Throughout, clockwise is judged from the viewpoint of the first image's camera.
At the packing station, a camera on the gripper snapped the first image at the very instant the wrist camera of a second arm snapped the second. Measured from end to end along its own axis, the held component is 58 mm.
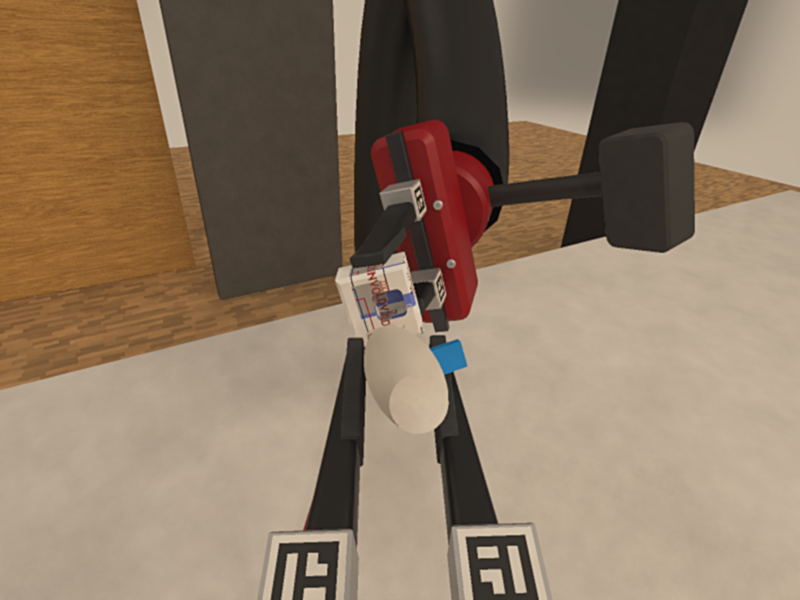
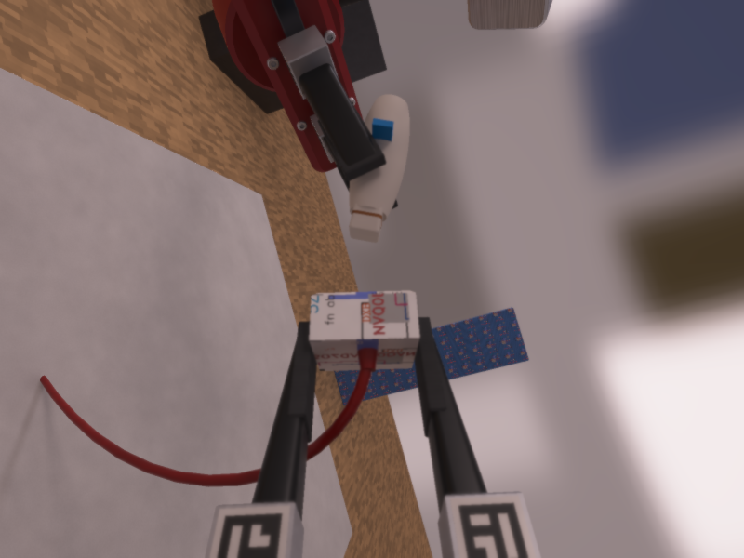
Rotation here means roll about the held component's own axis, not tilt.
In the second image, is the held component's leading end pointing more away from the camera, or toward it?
Toward
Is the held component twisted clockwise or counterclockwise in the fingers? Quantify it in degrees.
Counterclockwise, 15°
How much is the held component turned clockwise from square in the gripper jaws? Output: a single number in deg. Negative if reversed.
-15
